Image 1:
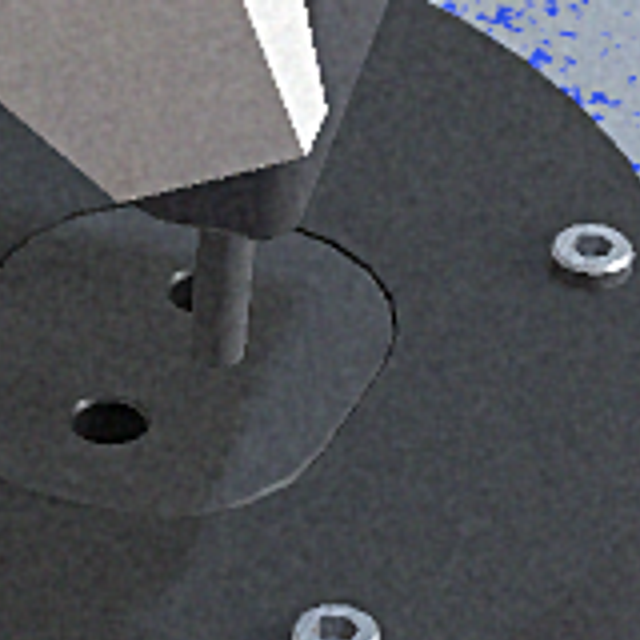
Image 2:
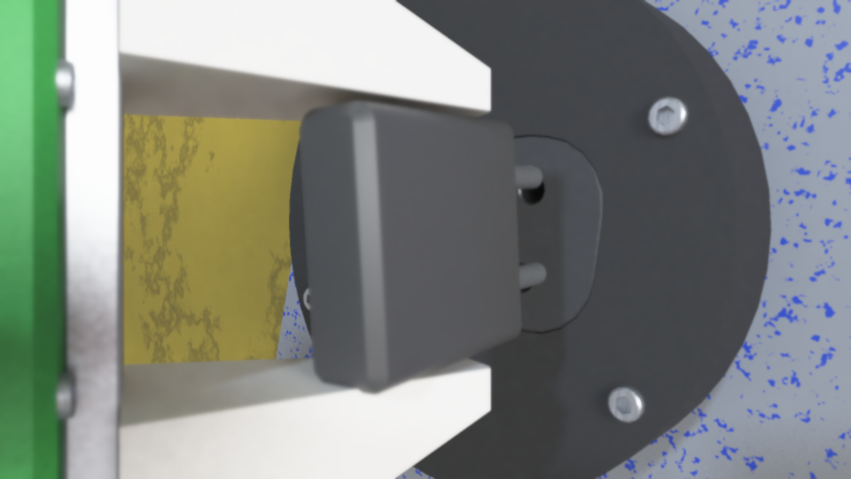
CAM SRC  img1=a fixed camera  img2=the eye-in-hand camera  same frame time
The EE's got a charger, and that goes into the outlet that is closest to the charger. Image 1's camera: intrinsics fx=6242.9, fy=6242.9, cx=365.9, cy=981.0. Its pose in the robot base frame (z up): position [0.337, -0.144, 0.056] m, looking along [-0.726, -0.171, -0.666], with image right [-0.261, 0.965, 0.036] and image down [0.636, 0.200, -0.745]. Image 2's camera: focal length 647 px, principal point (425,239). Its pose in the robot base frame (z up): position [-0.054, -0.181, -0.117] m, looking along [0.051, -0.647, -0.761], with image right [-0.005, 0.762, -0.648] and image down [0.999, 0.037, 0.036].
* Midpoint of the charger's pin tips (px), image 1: (245,281)
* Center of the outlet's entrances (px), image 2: (526,234)
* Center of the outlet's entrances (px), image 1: (158,354)
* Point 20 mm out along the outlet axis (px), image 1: (161,142)

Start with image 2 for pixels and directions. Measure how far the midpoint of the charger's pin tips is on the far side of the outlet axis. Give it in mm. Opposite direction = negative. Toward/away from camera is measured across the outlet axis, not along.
-6.5

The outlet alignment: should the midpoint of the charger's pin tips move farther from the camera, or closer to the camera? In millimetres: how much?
Farther, 6.5 mm

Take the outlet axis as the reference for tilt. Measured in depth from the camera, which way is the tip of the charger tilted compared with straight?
Away from the camera

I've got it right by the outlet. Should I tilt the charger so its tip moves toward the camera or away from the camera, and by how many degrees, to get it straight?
Tip toward the camera, 3°

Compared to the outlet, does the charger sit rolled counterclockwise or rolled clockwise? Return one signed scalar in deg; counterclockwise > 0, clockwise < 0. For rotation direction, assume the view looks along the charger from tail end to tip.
9

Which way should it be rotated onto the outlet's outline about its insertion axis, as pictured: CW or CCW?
CW
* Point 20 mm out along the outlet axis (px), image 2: (470,237)
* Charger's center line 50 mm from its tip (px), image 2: (366,246)

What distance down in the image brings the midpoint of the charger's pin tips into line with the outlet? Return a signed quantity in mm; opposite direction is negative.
1.7
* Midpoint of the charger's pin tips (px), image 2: (535,225)
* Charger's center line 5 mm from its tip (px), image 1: (250,231)
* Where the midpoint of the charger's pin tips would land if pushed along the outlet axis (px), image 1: (243,353)
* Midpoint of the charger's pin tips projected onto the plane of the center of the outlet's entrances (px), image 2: (552,224)

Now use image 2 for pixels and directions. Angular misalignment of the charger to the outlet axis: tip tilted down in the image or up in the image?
Up

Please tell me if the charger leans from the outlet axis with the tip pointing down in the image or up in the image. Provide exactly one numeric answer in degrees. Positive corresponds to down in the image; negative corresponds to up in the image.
-2

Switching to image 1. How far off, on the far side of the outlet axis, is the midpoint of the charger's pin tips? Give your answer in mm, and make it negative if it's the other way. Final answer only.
0.4
